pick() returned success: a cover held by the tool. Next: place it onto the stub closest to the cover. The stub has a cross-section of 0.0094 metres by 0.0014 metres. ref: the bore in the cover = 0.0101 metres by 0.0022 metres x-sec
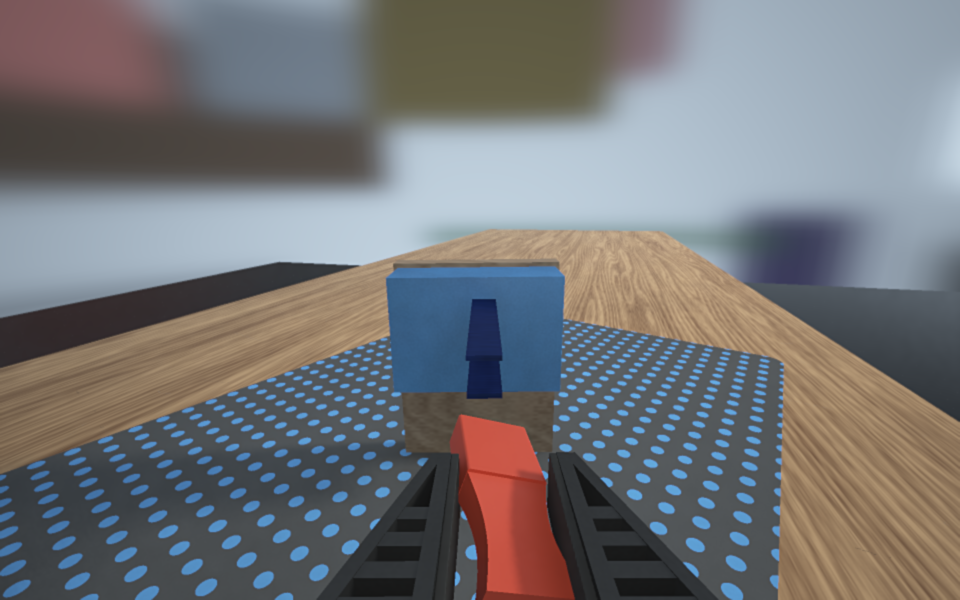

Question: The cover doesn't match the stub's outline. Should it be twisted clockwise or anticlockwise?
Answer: anticlockwise

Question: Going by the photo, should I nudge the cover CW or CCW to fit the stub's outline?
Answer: Nudge it 19° CCW.

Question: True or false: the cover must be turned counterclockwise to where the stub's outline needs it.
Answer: True

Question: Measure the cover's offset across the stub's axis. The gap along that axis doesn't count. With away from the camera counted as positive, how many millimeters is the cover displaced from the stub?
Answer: 1.6 mm

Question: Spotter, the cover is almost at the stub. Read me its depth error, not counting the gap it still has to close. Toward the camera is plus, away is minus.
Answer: -1.6 mm

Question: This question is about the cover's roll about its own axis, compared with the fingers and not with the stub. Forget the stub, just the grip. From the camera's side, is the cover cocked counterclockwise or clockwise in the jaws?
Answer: clockwise

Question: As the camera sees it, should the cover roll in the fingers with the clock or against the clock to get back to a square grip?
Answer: against the clock

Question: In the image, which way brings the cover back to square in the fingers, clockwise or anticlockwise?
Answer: anticlockwise

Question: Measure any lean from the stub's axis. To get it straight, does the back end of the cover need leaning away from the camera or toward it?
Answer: Toward the camera

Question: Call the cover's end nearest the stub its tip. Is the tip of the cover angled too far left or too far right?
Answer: Too far left
